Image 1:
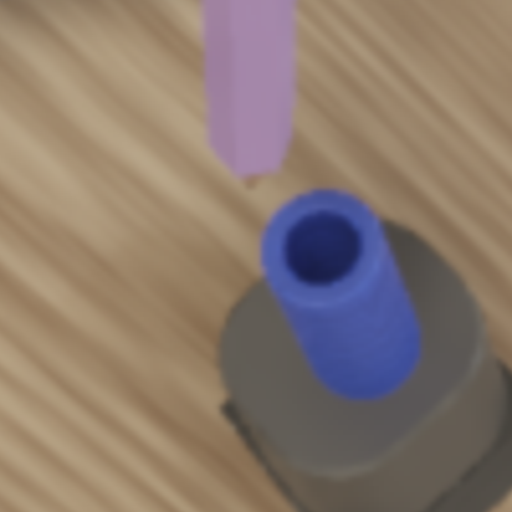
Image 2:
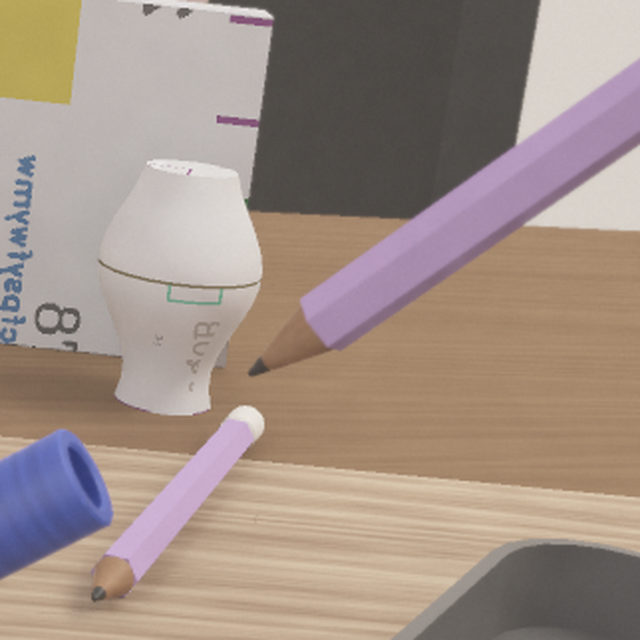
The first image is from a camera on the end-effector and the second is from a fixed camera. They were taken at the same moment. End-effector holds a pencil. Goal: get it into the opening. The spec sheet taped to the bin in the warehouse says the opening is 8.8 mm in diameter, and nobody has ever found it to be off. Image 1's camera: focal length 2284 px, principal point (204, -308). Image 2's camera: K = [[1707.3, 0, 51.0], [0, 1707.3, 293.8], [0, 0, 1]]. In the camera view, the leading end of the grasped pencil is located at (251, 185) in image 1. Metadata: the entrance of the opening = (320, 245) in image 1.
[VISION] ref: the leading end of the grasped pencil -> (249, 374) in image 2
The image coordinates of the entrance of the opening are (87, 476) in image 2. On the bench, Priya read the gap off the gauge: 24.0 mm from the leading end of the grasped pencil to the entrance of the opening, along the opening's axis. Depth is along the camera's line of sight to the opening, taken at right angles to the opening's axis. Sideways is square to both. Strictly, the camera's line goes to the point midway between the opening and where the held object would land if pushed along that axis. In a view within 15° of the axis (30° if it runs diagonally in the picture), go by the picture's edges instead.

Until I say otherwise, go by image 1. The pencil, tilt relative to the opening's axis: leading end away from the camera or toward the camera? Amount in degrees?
7° away
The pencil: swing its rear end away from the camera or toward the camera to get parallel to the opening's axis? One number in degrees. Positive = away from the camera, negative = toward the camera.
7
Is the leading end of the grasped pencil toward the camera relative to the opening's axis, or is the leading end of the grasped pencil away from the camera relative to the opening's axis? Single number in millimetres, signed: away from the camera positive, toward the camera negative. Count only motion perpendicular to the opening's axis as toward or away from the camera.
-2.4
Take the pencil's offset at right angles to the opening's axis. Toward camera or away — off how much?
2.4 mm toward the camera.
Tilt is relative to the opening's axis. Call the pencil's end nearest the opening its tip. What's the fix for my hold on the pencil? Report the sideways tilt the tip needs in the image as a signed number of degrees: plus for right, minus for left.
10°
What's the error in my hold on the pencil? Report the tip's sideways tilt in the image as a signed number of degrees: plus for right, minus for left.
-10°
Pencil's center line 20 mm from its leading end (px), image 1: (250, 101)
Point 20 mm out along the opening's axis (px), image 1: (285, 166)
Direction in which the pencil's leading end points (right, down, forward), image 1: [0.02, 0.57, 0.82]
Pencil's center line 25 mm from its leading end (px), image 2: (410, 262)
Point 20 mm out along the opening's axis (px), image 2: (224, 406)
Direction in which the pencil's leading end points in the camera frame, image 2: [-0.74, 0.56, 0.37]
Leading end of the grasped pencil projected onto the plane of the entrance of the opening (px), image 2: (87, 457)
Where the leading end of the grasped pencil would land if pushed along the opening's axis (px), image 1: (296, 279)
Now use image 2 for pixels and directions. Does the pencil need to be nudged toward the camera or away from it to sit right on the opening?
Toward it
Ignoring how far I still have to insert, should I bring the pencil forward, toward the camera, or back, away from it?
I should bring it forward.
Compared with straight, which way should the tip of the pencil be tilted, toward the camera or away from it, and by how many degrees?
Toward the camera, 9°
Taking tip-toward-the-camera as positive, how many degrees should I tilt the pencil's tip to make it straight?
9 degrees
